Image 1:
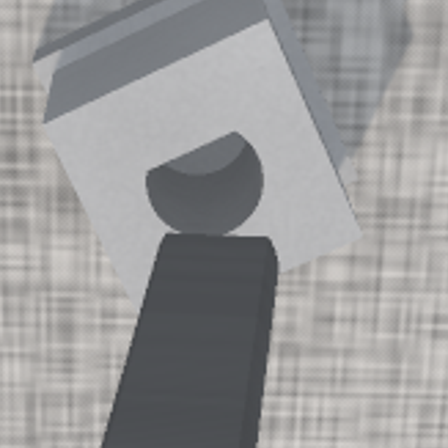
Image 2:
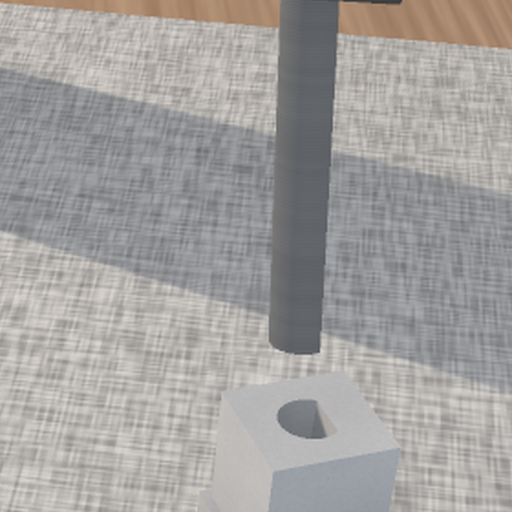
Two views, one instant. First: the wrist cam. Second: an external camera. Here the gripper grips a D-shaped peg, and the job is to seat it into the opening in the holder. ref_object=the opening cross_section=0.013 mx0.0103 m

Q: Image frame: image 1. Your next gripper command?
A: Swing the D-shaped peg's tail end 7° to the right and 3° toward the viewer, pivoting on its tip. Turn it 25° anticlockwise, as seen from its tail end. Move the D-shaped peg 3.7 mm toward the viewer. Then guide it straight in.
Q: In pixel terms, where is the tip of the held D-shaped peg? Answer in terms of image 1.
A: (216, 267)
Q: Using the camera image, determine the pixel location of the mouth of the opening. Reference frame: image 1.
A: (204, 181)
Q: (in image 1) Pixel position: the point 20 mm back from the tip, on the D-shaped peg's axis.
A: (199, 352)
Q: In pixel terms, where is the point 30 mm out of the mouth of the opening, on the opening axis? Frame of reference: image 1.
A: (215, 269)
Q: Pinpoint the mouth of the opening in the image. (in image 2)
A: (309, 418)
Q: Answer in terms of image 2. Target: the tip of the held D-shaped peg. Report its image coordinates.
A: (301, 339)
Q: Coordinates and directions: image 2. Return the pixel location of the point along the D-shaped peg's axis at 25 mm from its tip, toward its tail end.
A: (307, 214)
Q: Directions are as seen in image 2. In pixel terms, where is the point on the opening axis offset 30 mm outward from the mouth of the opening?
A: (328, 288)
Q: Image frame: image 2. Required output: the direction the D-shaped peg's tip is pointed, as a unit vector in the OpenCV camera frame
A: [0.02, 0.82, 0.57]
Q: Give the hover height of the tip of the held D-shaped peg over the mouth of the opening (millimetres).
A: 18.6
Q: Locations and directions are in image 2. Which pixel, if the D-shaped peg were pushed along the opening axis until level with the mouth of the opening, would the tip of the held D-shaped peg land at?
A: (291, 418)
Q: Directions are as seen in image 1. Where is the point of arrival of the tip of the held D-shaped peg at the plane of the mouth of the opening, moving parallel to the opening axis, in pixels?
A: (209, 213)
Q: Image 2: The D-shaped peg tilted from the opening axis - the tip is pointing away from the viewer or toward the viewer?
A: toward
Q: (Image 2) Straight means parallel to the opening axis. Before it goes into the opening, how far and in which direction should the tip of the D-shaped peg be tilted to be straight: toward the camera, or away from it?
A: 7° away from the camera
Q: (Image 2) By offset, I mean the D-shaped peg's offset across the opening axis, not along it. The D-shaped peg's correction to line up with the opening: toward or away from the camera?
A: Away
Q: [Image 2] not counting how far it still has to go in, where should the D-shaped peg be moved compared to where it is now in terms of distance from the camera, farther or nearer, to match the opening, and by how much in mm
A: farther, 0.8 mm
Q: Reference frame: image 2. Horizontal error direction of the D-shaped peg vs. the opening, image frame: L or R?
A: L
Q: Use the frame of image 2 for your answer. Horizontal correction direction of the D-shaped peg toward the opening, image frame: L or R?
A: R
